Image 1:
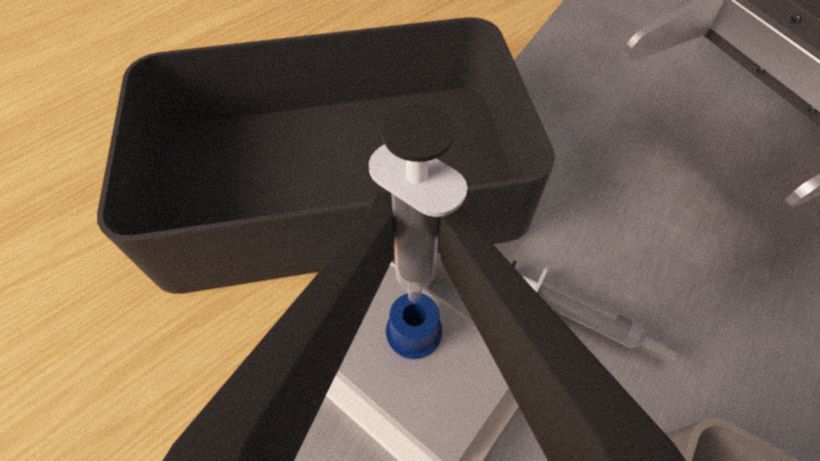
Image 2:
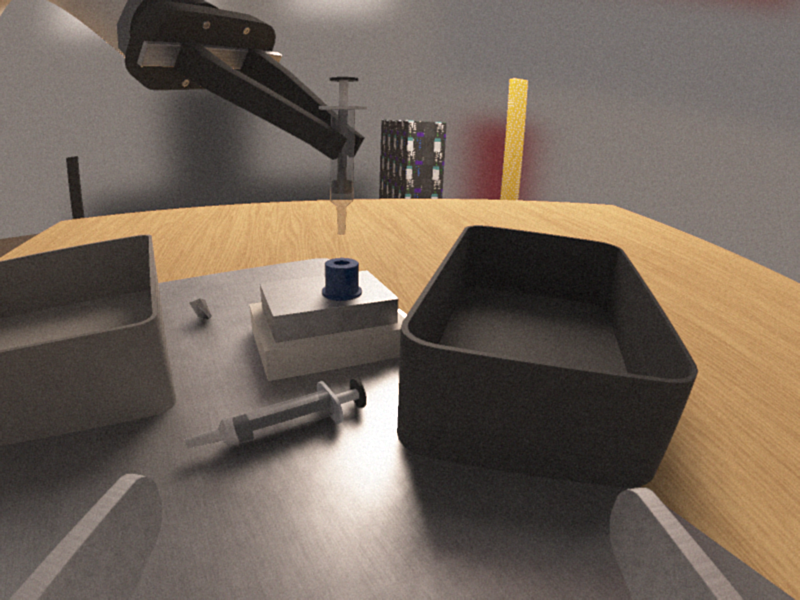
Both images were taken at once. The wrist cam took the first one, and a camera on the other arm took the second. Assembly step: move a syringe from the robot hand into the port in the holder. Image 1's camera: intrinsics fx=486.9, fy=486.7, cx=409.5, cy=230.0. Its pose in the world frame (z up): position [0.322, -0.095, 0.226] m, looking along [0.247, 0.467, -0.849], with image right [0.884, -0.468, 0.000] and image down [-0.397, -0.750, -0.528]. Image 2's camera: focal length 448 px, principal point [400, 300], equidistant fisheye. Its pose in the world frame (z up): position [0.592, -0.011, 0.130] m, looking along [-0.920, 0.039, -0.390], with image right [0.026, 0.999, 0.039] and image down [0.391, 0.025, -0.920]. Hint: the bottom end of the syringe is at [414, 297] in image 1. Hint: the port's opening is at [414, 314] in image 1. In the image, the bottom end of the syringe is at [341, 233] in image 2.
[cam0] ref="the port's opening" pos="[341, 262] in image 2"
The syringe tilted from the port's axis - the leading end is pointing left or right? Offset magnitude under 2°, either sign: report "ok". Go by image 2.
ok
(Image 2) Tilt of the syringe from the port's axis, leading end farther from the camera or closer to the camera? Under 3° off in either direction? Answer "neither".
neither
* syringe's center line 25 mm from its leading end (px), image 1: [415, 263]
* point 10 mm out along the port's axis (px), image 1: [414, 304]
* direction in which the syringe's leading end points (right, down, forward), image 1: [0.00, 0.53, 0.85]
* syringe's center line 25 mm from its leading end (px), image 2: [341, 188]
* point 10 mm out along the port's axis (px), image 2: [341, 245]
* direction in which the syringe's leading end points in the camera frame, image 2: [-0.04, 0.92, 0.39]
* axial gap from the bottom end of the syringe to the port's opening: 16 mm
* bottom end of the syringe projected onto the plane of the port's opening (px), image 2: [341, 262]
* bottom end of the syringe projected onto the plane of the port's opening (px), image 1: [414, 314]
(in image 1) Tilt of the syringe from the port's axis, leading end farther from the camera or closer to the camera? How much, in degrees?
0°
